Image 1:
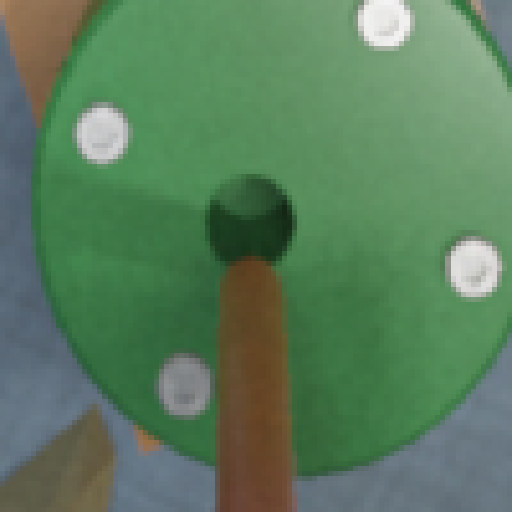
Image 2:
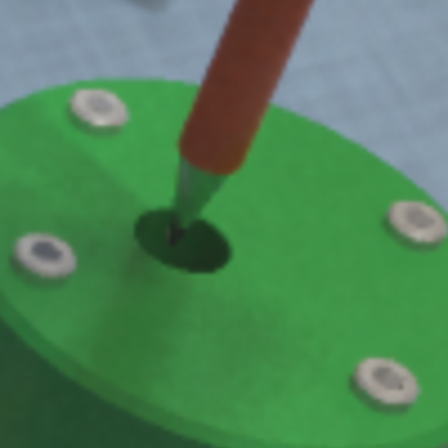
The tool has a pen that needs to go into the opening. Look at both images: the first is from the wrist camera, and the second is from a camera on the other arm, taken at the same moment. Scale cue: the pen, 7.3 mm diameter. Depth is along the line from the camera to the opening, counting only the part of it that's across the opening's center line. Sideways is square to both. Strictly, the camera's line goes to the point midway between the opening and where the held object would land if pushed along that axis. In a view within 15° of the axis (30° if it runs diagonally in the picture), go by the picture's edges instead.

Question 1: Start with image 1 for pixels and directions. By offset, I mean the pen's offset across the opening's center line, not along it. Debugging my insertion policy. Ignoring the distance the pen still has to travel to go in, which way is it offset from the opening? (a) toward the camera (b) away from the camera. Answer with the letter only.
b

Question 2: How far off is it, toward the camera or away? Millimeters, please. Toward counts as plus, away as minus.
-3.5 mm

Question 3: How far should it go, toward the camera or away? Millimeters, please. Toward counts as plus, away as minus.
+3.5 mm
